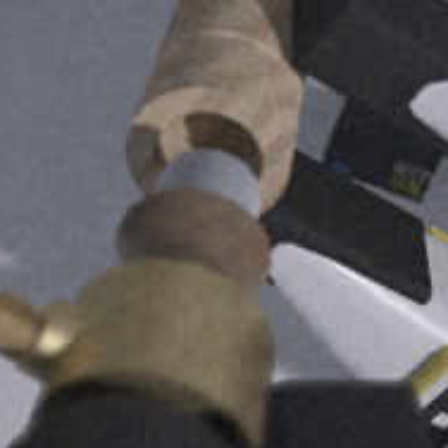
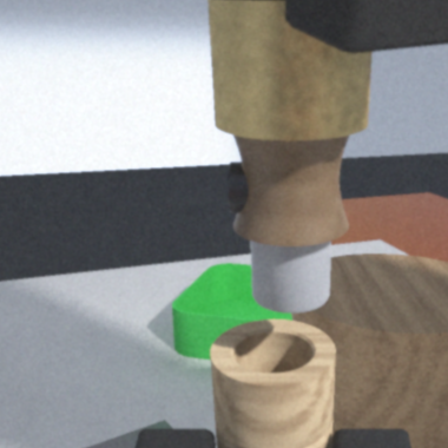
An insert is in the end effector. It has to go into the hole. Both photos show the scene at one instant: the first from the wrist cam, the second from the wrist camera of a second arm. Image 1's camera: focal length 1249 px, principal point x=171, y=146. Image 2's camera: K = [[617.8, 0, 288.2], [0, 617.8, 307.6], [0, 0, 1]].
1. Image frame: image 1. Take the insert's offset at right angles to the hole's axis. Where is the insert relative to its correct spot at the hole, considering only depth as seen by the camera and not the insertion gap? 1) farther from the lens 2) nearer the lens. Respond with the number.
2

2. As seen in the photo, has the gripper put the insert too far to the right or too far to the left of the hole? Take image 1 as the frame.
It has put it too far to the right.

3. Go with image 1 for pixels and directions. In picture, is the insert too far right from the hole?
Yes

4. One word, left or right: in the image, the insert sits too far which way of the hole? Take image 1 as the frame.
right
